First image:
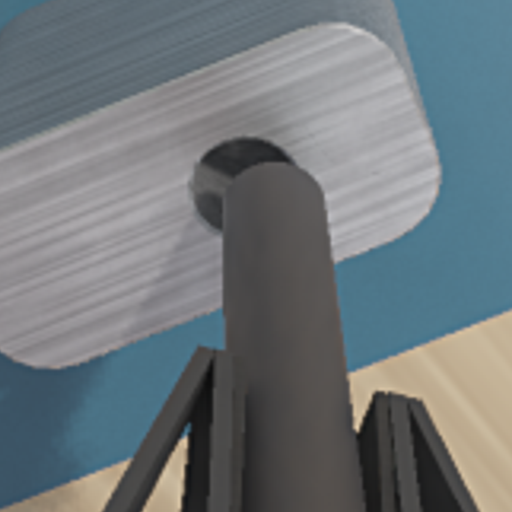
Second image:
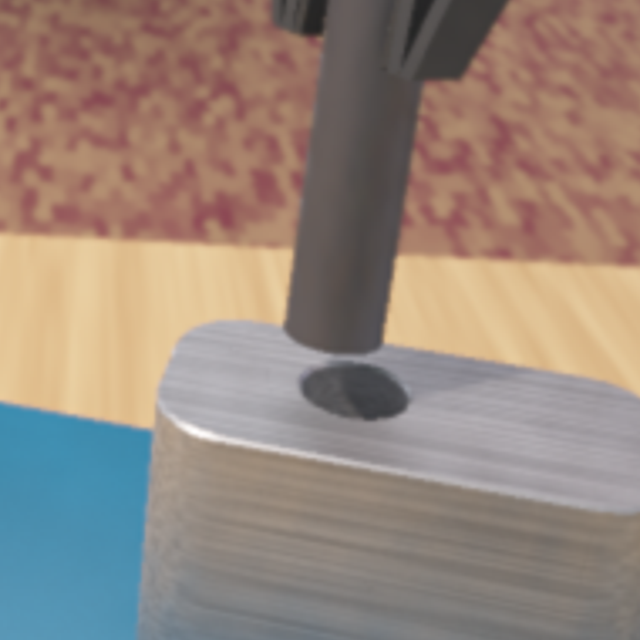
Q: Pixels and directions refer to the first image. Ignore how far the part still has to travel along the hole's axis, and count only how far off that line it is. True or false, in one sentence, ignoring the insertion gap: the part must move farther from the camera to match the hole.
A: True, it must move farther from the camera.
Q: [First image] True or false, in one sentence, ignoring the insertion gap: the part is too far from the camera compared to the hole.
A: False, it is not too far from the camera.
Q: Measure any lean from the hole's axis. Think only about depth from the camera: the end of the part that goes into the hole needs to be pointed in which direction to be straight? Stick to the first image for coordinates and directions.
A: Away from the camera
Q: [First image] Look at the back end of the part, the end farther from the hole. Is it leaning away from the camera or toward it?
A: Away
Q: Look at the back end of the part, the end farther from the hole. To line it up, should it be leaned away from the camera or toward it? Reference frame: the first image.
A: Toward it
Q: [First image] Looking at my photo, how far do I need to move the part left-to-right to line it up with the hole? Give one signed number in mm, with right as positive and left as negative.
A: -3.3 mm
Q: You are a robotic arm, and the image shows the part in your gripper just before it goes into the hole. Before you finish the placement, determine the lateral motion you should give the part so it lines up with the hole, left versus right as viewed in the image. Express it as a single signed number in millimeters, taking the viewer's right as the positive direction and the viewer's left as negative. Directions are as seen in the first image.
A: -3.3 mm
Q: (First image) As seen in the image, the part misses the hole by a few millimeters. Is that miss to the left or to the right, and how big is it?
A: To the right, 3.3 mm
